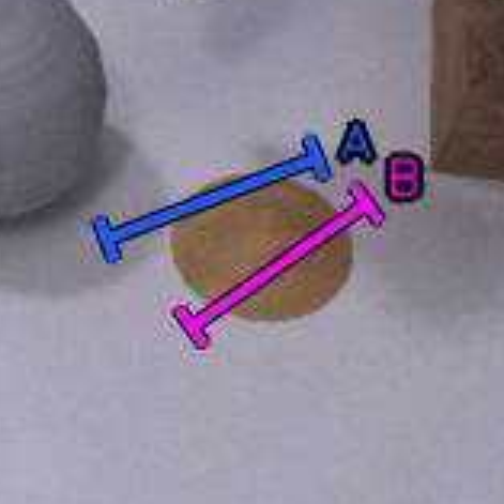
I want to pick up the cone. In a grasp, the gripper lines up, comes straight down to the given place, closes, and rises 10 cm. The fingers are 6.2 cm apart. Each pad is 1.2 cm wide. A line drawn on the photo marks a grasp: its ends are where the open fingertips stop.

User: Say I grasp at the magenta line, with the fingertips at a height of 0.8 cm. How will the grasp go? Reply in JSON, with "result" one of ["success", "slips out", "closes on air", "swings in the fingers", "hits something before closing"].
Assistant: {"result": "slips out"}
